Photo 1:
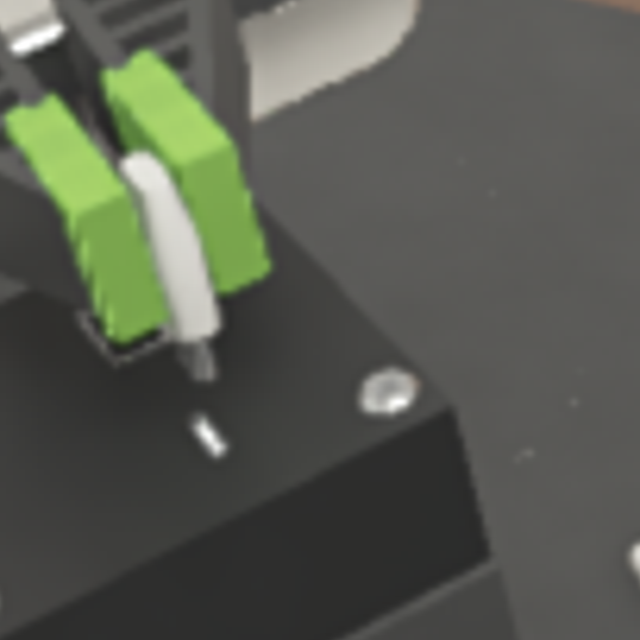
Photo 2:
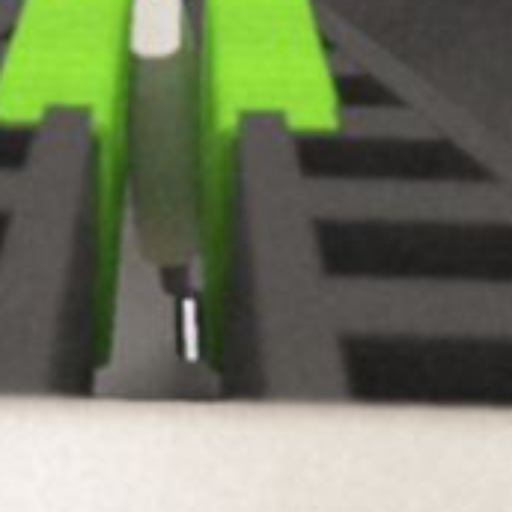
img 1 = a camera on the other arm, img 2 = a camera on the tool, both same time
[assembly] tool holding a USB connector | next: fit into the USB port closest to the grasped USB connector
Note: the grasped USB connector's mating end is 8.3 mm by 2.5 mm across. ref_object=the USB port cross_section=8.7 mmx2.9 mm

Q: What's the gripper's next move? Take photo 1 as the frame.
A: Swing the USB connector's tail end 3° left and 6° toward the camera, pivoting on its tip. Twist it 2° counterclockwise, as seen from its tail end. Shift the USB connector 0.13 cm left and 0.11 cm toward the camera. Then push it straight in.
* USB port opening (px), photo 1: (208, 432)
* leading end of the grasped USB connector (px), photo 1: (197, 366)
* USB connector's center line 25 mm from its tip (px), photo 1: (145, 175)
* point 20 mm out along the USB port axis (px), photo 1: (162, 297)
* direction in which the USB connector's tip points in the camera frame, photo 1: [0.19, 0.83, 0.52]
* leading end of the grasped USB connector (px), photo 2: (175, 258)
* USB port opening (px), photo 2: (190, 322)
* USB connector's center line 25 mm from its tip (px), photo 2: (156, 22)
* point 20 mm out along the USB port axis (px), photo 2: (195, 147)
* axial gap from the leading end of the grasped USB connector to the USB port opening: 0.87 cm
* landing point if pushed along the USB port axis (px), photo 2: (174, 329)
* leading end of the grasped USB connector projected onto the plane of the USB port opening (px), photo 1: (216, 423)
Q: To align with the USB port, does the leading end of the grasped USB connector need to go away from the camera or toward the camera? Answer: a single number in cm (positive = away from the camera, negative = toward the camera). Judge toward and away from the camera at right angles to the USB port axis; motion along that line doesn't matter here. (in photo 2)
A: 0.09
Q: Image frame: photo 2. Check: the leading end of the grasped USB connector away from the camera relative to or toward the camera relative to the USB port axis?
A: toward
